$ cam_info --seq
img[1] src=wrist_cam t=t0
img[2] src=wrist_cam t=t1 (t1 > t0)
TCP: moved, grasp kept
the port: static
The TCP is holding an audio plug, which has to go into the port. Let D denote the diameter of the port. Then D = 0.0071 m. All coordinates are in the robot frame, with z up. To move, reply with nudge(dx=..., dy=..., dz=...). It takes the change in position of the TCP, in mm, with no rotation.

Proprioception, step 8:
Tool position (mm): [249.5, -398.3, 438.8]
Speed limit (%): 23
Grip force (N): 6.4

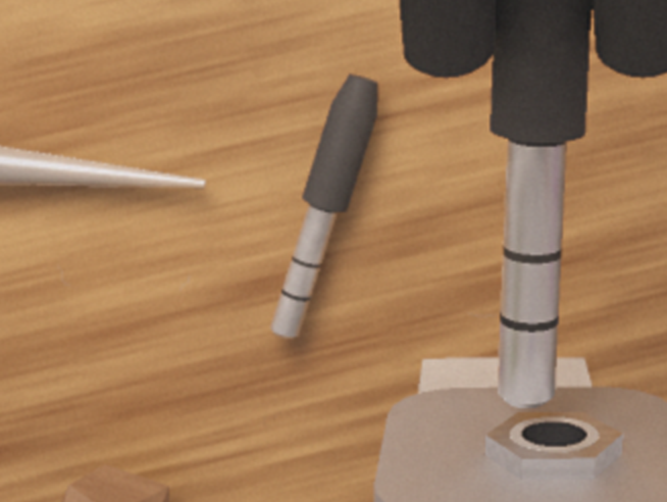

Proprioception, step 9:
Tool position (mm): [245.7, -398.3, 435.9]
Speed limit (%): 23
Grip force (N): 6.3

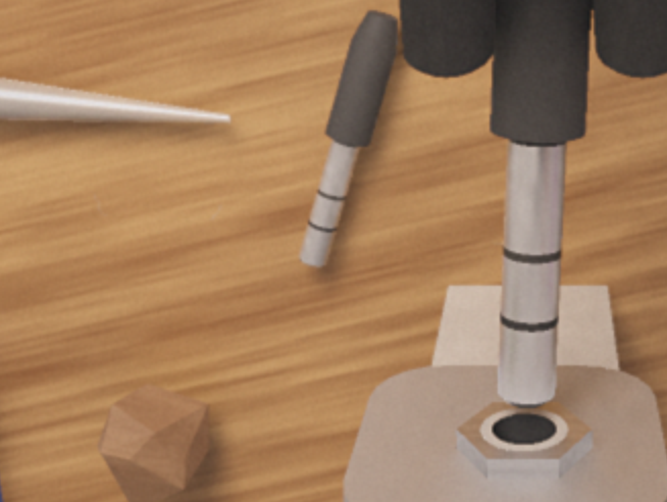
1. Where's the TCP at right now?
[245.7, -398.3, 435.9]
